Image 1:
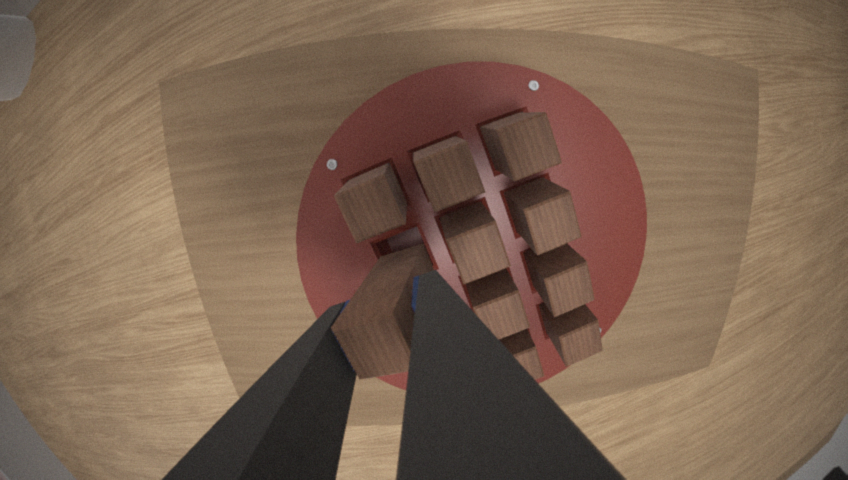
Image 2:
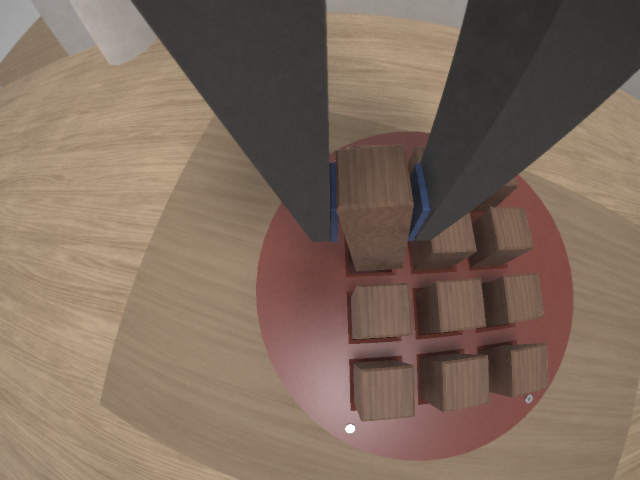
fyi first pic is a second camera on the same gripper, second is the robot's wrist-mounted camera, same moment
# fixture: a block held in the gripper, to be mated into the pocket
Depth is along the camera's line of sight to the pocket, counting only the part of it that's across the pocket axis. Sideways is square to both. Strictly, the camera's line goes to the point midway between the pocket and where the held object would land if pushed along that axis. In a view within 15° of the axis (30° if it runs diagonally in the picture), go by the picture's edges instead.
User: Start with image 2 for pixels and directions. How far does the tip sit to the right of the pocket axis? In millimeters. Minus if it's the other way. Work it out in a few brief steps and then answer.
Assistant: Tip at (378, 248), pocket at (370, 251)
Gap along the axis ≈ 12.8 mm
Pushed straight in, it lands at (374, 256)
Its miss has a component of 5.9 px right
Scale that way ≈ 2.0 px/mm
Offset = 5.9 / 2.0 = 3.0 mm
Answer: +3.0
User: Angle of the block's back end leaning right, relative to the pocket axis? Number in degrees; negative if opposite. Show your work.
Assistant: Tip at (378, 248)
50 mm back along its center line: (373, 192)
If it were straight, that would be at (401, 200)
The difference has a component of 28.4 px left
At about 3.25 px/mm, that's 28.4 / 3.25 = 8.7 mm
Its back end leans asin(8.7 / 50) = 10° that way, so its tip points right
Answer: -10
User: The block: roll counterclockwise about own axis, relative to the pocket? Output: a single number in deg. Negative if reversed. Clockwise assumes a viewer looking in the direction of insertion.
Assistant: -1
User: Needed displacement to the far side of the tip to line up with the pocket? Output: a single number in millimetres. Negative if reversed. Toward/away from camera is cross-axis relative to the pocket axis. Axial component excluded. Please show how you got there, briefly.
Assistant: Image 2: tip at (378, 248), pocket at (370, 251)
Image 1: tip at (410, 270), pocket at (404, 255)
Let g be the gap along the axis, d the offset away from image 2's camera, and s the offset to the right in image 2
s ≈ 3.0 mm
In image 2 it looks 2.4 mm out along the axis: 0.31 g + 0.95 d - 0.03 s = 2.4
In image 1 it looks 6.2 mm out along the axis: 0.37 g - 0.93 d + 0.03 s = 6.2
Solving: g = 12.7 mm, d = -1.5 mm
Answer: +1.5
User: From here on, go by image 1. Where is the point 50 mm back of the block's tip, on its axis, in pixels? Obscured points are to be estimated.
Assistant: (382, 331)
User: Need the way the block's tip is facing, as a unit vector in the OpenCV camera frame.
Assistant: [0.15, -0.32, 0.93]
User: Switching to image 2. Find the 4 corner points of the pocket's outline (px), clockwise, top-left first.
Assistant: (347, 231), (389, 230), (393, 271), (349, 272)
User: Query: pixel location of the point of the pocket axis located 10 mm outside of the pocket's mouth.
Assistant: (372, 245)
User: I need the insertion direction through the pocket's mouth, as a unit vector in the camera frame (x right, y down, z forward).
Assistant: [0.02, 0.32, 0.95]
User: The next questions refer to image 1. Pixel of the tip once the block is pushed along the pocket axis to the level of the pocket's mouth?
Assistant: (410, 259)
